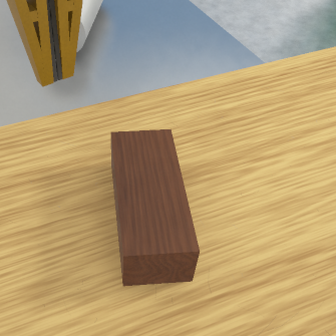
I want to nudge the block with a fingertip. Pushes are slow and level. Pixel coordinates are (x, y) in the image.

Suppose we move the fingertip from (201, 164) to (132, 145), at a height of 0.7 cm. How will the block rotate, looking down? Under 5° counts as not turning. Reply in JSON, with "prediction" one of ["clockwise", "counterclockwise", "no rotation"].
{"prediction": "counterclockwise"}
